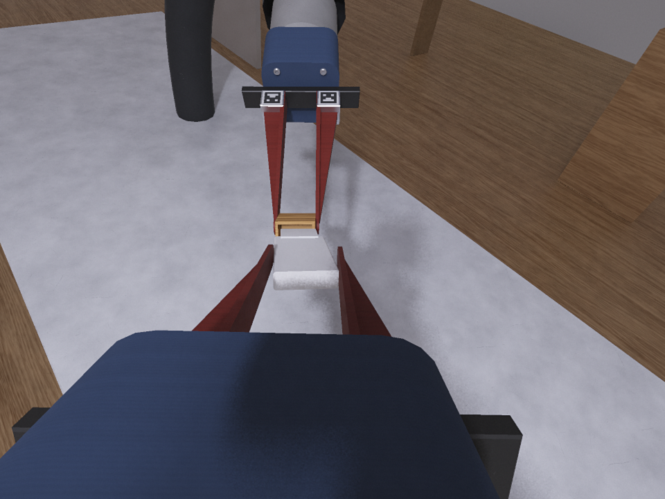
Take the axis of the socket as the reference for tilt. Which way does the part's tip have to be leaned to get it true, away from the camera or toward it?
Away

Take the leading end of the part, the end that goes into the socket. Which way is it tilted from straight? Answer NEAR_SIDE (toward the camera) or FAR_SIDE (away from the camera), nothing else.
NEAR_SIDE

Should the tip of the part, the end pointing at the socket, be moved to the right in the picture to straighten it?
Yes

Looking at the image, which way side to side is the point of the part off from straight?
Left

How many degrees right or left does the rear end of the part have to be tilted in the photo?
8.4° left.

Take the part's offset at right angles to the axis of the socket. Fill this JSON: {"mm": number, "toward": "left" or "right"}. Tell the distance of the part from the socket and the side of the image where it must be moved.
{"mm": 2, "toward": "left"}

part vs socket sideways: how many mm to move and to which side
2 mm, left

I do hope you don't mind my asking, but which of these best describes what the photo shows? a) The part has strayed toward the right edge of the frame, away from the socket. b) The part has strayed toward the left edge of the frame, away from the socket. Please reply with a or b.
a
